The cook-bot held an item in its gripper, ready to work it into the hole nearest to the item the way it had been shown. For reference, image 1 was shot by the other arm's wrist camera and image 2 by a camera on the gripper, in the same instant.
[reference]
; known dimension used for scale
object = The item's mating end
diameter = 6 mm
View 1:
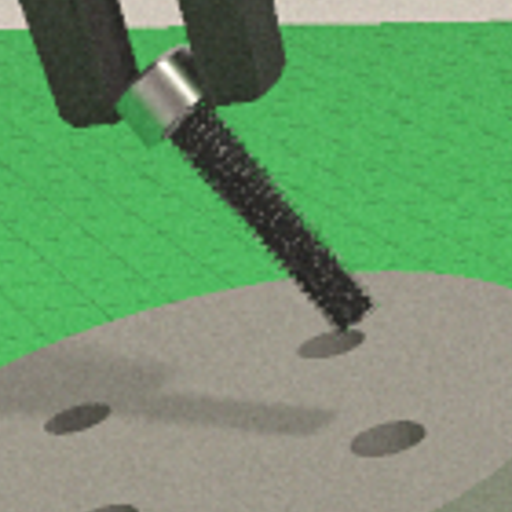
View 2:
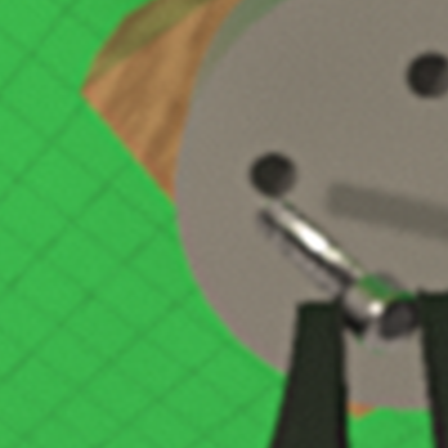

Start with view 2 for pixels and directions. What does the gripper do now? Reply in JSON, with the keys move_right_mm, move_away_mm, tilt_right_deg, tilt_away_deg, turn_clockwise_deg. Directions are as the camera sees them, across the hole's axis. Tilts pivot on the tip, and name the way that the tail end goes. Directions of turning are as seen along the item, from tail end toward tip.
{"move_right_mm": -0.1, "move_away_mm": -0.7, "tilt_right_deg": -32, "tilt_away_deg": -2, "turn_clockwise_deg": 0}
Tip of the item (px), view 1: [360, 322]
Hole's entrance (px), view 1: [387, 438]
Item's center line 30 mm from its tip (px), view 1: [151, 77]
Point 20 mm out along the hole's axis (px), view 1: [335, 241]
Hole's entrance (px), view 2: [273, 175]
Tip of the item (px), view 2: [271, 215]
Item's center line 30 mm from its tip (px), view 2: [392, 323]
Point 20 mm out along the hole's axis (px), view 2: [269, 239]
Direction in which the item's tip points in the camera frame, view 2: [-0.55, -0.50, 0.67]
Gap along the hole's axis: 11.6 mm
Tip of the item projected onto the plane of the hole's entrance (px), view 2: [273, 179]
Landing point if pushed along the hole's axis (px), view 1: [390, 435]
